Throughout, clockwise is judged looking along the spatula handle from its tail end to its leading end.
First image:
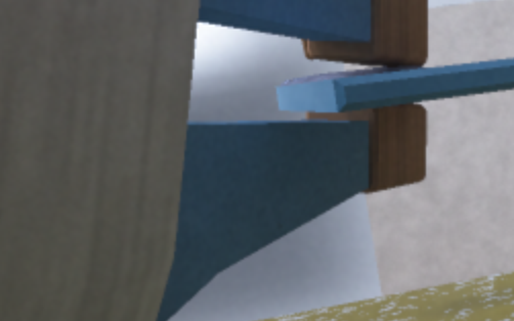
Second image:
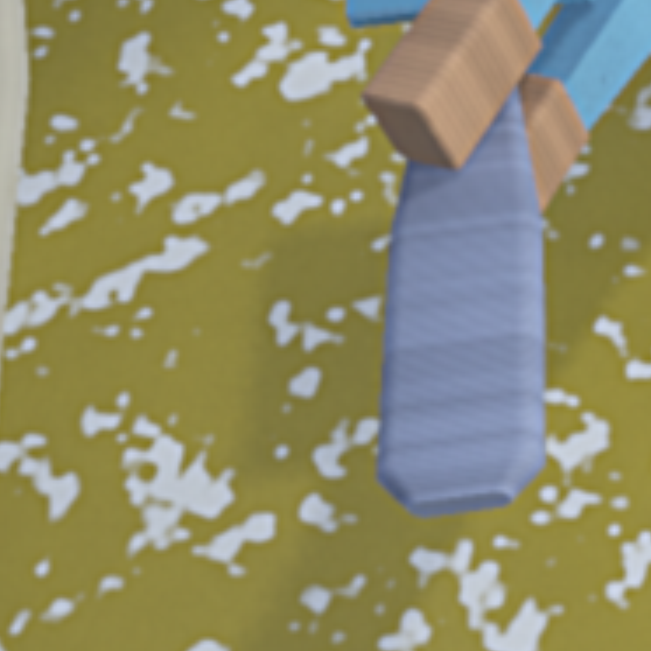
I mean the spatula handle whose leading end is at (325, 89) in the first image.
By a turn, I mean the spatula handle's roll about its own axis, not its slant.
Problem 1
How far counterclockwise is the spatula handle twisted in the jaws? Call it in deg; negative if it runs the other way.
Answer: 9
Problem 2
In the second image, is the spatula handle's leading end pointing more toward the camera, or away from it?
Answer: toward
